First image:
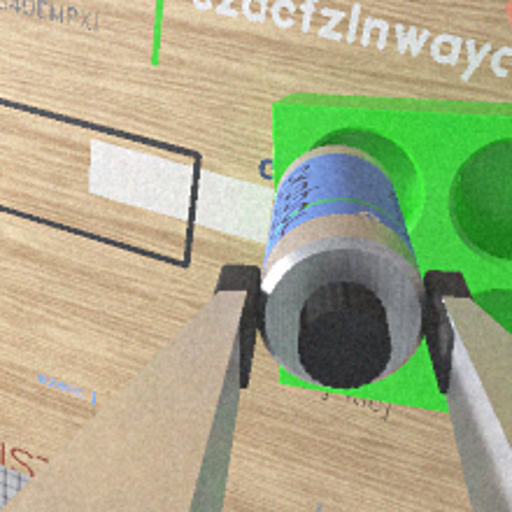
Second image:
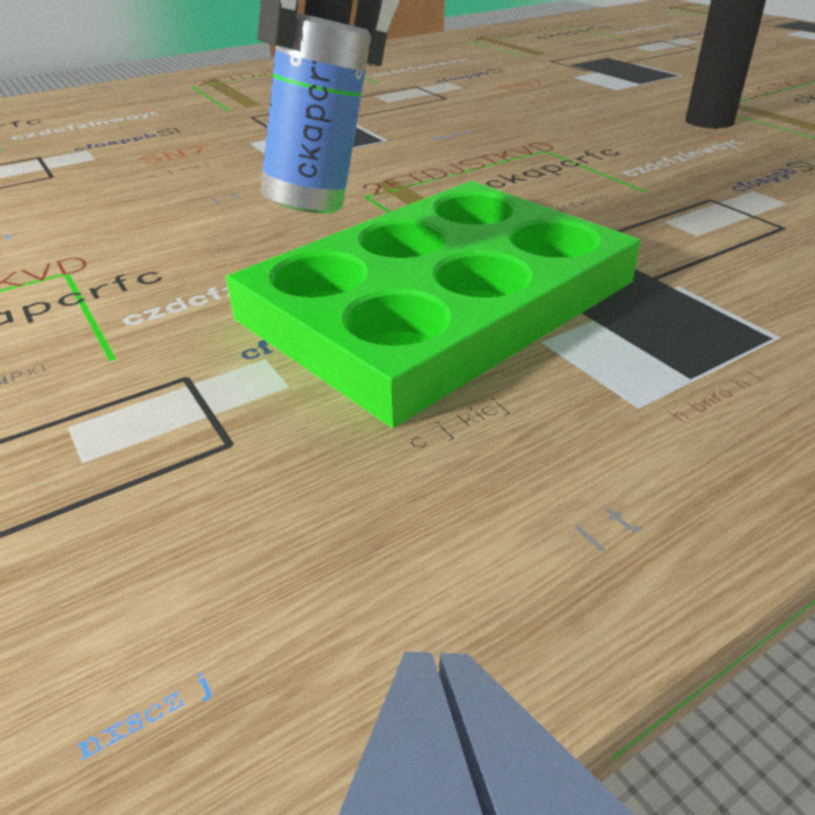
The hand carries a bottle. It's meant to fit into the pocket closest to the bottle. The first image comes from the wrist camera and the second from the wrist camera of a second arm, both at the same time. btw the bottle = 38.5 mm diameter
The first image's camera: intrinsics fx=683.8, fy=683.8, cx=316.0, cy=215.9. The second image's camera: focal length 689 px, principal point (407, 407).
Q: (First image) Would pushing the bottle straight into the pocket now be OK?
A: Not yet. Swing the bottle's rear end 17° to the left, pivoting on its leading end. Shift the bottle 7.2 mm toward the bottom of the picture. Then push it straight in.
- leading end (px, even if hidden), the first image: (335, 201)
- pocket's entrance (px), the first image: (359, 190)
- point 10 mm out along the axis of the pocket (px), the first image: (353, 199)
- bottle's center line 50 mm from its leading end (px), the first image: (339, 268)
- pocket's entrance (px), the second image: (318, 272)
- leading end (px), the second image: (301, 202)
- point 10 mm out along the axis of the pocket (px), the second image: (316, 254)
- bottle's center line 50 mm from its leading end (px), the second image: (317, 87)
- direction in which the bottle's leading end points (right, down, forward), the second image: [-0.21, 0.86, 0.46]
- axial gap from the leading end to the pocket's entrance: 33.9 mm
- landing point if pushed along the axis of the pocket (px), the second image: (309, 268)
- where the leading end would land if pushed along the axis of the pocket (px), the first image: (359, 172)
